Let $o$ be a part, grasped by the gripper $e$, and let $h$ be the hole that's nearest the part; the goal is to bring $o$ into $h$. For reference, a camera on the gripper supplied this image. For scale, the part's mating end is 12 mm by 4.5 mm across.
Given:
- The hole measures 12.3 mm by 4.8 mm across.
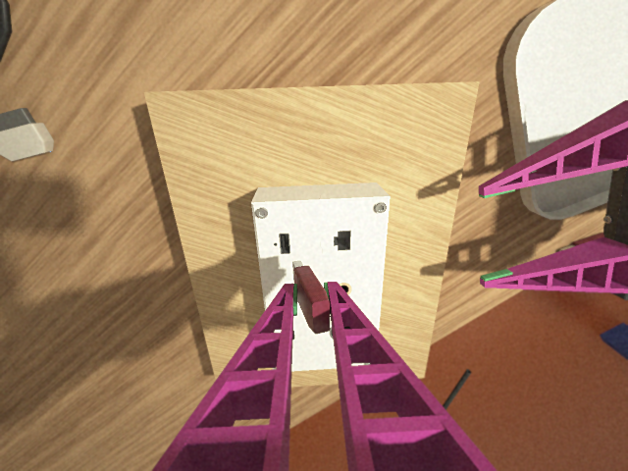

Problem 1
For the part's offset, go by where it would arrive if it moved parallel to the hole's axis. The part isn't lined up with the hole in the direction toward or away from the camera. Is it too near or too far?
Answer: Too far
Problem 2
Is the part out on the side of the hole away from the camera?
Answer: Yes
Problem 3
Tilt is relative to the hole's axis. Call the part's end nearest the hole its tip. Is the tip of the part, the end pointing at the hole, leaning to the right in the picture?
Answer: No
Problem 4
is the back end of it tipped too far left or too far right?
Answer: right
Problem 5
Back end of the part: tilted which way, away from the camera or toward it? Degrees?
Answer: Toward the camera, 8°
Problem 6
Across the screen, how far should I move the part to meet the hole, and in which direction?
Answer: 7.3 mm to the left
